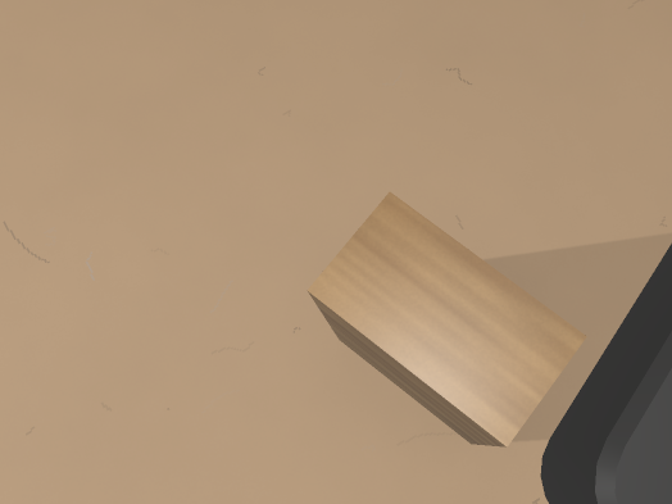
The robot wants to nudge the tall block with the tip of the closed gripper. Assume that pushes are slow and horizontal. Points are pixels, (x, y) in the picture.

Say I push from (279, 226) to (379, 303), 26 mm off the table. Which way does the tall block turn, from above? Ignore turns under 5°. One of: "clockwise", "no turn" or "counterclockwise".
no turn
